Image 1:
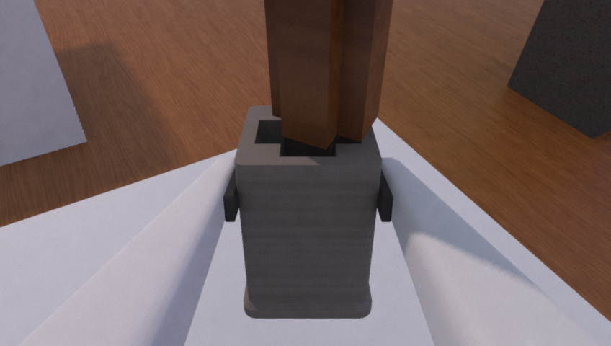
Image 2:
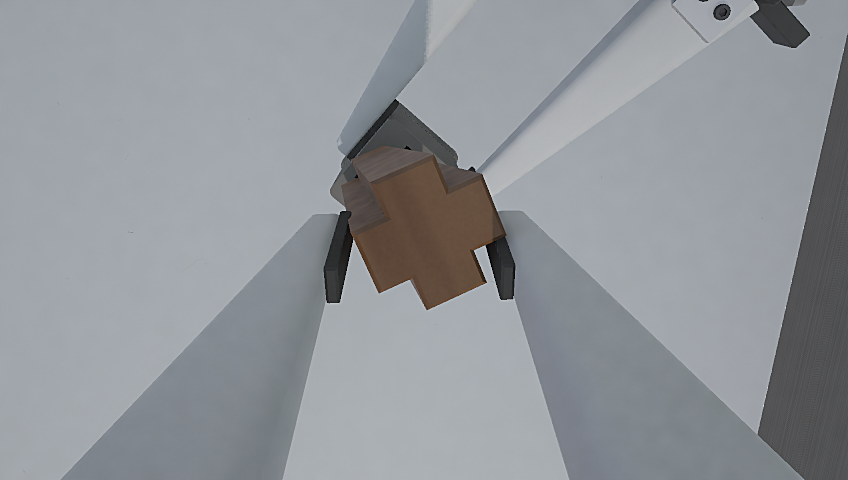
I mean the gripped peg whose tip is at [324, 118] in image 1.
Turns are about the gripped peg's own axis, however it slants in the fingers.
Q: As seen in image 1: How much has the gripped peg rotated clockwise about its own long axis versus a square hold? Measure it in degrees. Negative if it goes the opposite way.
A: -22
